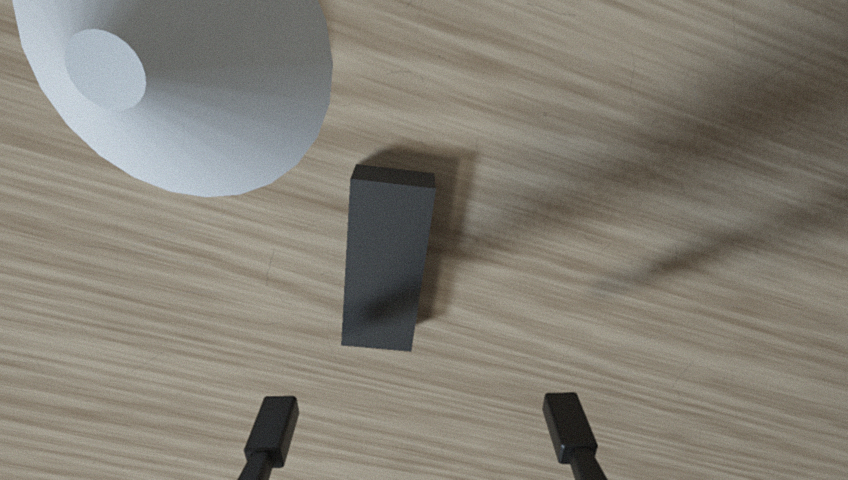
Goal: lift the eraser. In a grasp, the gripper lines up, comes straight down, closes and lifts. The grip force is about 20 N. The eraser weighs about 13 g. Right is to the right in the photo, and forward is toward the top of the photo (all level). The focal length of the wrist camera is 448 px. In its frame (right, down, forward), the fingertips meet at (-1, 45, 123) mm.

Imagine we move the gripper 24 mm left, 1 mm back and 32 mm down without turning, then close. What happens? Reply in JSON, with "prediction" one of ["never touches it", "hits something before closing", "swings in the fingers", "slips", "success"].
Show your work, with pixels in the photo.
Open fingertips: (248, 331) and (447, 329)
Their height above the table: 4 mm
Way in: clear.
The fingers overlap it by 8 mm from their tips.
They meet a corner or a slope.
That's too steep for friction to hold.
Answer: {"prediction": "slips"}
